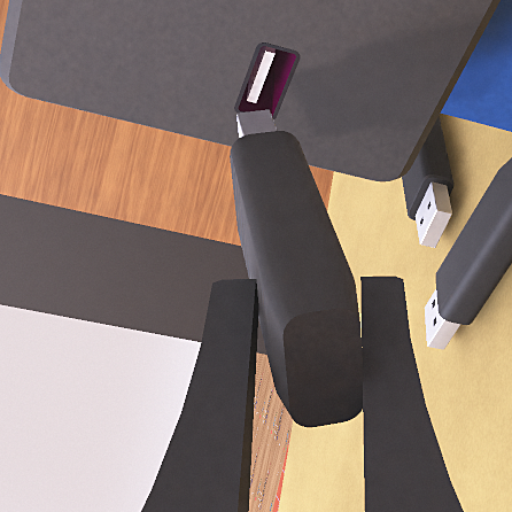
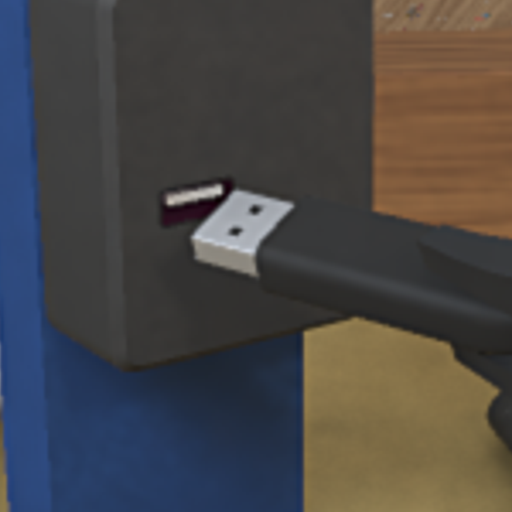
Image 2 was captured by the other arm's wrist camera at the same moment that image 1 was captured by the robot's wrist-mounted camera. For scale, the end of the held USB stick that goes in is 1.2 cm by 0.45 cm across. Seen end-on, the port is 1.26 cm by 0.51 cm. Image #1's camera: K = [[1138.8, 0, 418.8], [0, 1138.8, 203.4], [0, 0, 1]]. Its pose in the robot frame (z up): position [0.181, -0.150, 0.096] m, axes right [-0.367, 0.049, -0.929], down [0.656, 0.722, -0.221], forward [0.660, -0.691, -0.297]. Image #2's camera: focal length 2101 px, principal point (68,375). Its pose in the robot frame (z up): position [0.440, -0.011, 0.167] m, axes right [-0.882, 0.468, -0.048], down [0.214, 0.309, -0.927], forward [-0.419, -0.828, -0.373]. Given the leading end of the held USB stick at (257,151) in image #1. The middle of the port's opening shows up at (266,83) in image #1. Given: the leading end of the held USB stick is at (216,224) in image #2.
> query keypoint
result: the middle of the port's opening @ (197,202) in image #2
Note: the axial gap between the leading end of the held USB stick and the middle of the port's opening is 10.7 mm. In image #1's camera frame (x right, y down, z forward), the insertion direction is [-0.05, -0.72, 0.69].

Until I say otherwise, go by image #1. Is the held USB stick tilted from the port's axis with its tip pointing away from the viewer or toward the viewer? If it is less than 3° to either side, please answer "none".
Away

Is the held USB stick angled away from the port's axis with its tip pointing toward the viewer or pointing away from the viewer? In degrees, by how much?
22° away

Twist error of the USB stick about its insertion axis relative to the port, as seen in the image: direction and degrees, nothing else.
counterclockwise 20°

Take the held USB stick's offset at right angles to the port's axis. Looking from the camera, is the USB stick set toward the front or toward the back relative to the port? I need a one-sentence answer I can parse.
It is set toward the back.

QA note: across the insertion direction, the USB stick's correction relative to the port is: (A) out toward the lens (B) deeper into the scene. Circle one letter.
A

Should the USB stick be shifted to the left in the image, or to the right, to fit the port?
It should be shifted to the right.

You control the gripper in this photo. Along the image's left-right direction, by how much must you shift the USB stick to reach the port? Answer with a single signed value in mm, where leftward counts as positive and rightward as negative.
-0.6 mm

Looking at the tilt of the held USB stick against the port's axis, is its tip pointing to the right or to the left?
Left

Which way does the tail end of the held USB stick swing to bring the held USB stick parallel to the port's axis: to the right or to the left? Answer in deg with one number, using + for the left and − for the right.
8
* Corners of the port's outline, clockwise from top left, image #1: (261,44), (297,54), (271,118), (237,110)
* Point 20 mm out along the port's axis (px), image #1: (259,183)
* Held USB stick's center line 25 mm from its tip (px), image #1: (282,233)
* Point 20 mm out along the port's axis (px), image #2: (269,235)
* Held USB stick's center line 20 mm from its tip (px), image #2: (331,254)
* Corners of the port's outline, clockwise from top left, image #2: (161,193), (232,178), (233,210), (162,225)
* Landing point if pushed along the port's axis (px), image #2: (178,206)
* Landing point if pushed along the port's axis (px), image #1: (260,99)
